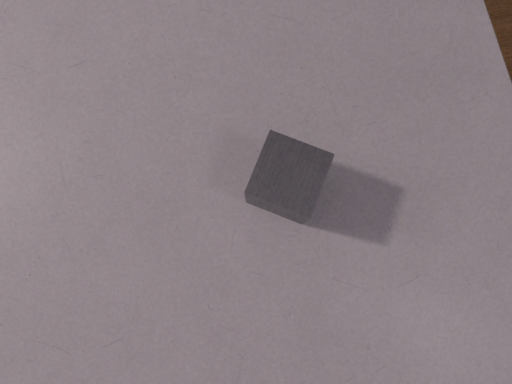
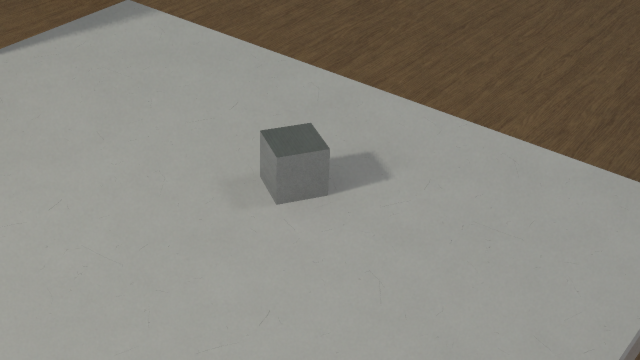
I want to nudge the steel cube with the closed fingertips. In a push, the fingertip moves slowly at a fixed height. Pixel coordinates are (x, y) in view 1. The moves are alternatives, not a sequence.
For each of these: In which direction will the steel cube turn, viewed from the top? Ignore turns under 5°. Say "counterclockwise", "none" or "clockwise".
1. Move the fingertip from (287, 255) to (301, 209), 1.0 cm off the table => counterclockwise
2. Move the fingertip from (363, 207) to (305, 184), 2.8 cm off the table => none
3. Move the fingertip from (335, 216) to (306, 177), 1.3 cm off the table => counterclockwise
